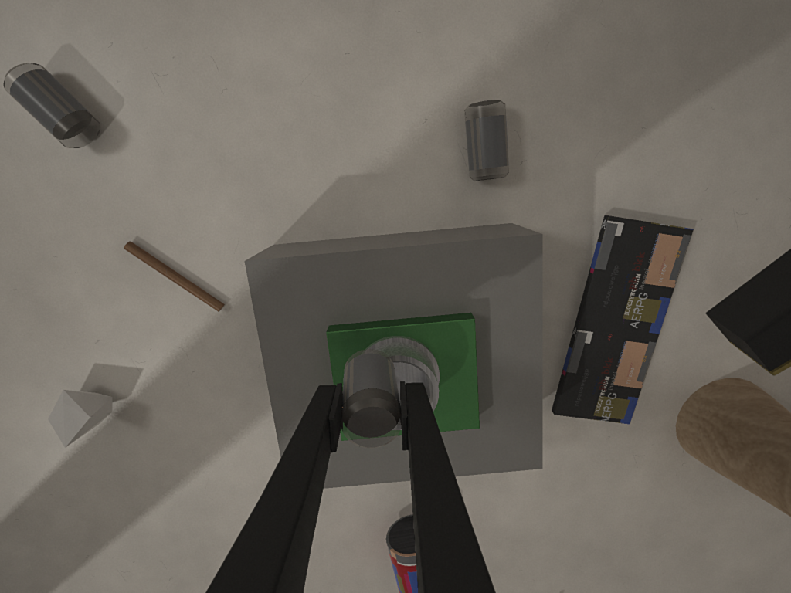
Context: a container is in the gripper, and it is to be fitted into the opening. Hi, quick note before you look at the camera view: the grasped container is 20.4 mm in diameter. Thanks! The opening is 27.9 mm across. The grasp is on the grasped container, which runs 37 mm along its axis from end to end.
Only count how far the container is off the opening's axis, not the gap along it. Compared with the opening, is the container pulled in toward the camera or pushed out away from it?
Pulled in
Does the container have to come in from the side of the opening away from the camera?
No
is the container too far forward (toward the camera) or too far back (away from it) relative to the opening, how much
too far forward, 12 mm
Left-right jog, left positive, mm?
-12 mm
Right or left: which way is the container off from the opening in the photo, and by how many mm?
Left, 12 mm
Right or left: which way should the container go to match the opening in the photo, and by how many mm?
Right, 12 mm
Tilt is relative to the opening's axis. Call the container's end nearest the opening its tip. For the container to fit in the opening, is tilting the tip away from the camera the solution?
Yes
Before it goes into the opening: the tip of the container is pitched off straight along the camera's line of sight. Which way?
Toward the lens
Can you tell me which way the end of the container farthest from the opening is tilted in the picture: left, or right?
Right
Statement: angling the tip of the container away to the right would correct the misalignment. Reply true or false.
true
